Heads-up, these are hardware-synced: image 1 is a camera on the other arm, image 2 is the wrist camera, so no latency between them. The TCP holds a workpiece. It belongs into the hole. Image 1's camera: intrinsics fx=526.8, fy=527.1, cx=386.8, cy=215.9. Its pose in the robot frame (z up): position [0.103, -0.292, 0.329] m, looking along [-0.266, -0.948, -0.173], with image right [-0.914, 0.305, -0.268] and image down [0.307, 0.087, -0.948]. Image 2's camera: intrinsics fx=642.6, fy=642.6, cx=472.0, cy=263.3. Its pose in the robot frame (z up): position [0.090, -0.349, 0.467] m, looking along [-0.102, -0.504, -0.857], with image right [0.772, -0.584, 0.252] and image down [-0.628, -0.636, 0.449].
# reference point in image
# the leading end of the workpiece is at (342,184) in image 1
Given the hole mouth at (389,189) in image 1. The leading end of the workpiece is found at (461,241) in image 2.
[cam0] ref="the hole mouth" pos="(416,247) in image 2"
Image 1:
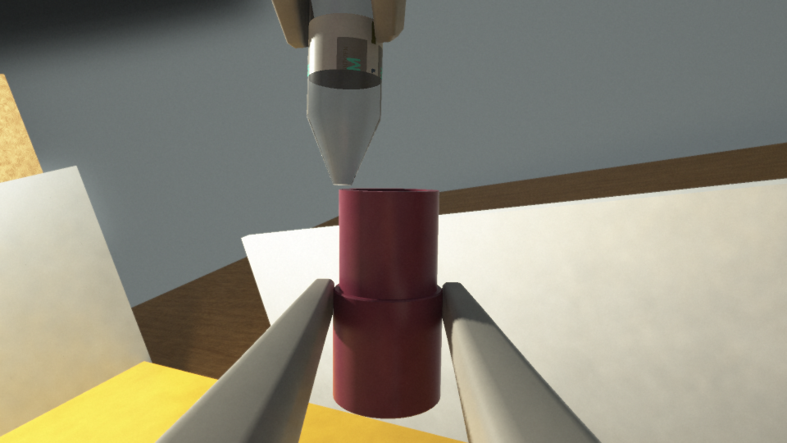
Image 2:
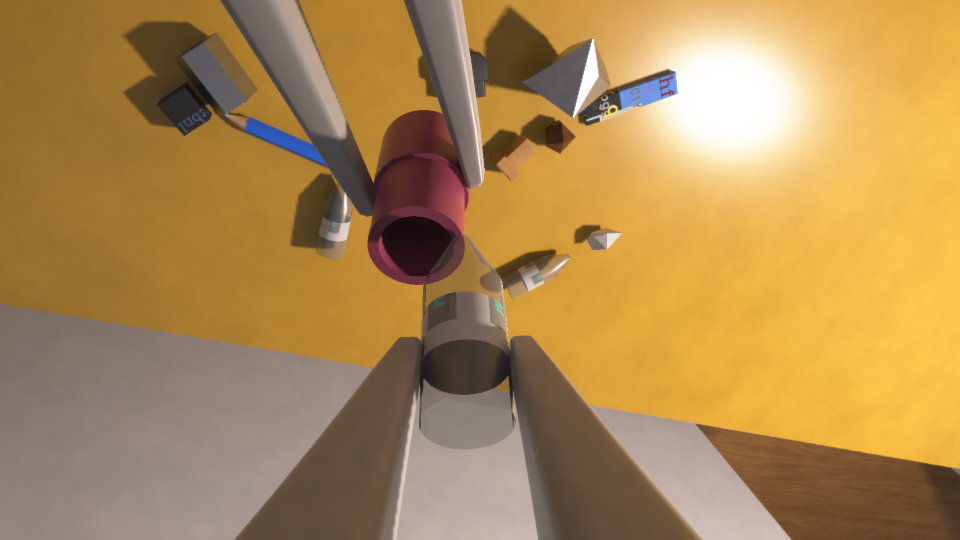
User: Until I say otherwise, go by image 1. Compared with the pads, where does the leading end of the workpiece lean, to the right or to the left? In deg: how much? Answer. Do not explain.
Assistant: right, 1°
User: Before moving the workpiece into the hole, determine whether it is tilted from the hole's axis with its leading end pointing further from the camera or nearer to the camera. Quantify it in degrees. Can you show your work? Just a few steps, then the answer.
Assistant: Leading end at (342,184)
30 mm back along its center line: (345,72)
If it were straight, that would be at (342,70)
The difference has a component of 2.2 px further from the camera
At about 0.72 px/mm, that's 2.2 / 0.72 = 3.1 mm
Its back end leans asin(3.1 / 30) = 6° that way, so its leading end points nearer to the camera
Final answer: nearer, 6°
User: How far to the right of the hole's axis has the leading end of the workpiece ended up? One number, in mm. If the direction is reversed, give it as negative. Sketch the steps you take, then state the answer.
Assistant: Leading end at (342,184), hole at (389,189)
Gap along the axis ≈ 1.2 mm
Pushed straight in, it lands at (342,189)
Its miss has a component of 46.9 px to the left
Scale that way ≈ 3.76 px/mm
Offset = 46.9 / 3.76 = 12.5 mm
Final answer: -12.5
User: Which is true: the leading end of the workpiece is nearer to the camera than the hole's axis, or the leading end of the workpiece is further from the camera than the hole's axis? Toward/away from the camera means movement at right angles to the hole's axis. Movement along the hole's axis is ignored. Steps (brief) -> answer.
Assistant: Image 1: leading end at (342,184), hole at (389,189)
Image 2: leading end at (461,241), hole at (416,247)
Let g be the gap along the axis, d the offset away from image 1's camera, and s the offset to the right in image 1
s ≈ -12.5 mm
In image 1 it looks 1.2 mm out along the axis: 1.0 g + 0.04 d = 1.2
In image 2 it looks -2.7 mm out along the axis: 0.6 g + 0.71 d + 0.37 s = -2.7
Solving: g = 1.1 mm, d = 1.8 mm
Final answer: further
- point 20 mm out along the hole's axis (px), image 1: (390,113)
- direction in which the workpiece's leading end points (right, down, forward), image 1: [-0.02, 1.00, -0.01]
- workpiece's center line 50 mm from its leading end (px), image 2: (466,398)
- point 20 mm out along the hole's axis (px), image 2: (411,295)
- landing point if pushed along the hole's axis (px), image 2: (461,239)
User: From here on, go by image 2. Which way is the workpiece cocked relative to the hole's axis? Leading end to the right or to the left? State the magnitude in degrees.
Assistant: left, 2°
